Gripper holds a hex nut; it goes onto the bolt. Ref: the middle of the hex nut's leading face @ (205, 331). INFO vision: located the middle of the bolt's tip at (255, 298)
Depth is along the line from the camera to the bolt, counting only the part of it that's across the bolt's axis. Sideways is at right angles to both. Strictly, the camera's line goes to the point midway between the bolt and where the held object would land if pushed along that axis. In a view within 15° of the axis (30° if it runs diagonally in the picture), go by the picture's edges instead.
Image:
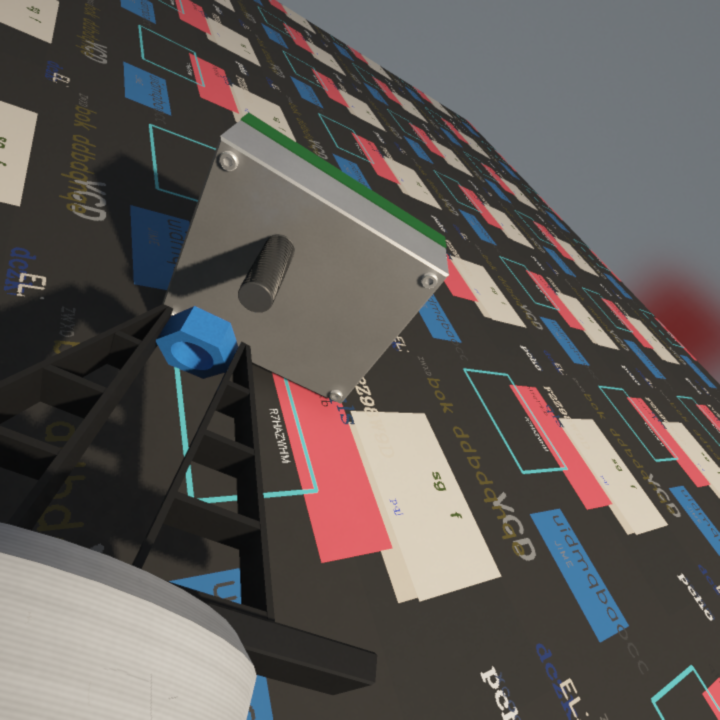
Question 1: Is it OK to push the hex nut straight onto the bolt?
Not yet. Tilt the hex nut's tail end 11 degrees toward the camera, pivoting on its leading end. Move the hex nut 8 mm right and 10 mm toward the camera. Then guide it straight on.
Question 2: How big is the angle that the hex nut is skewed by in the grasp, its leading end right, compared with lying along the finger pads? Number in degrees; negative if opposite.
-1
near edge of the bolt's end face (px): (262, 285)
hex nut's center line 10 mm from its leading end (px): (192, 355)
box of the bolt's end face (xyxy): [237, 283, 272, 313]
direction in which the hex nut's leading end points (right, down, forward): [0.16, -0.76, 0.63]
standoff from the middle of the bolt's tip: 14 mm
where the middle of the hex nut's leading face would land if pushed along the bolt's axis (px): (219, 307)
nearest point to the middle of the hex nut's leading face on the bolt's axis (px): (243, 322)
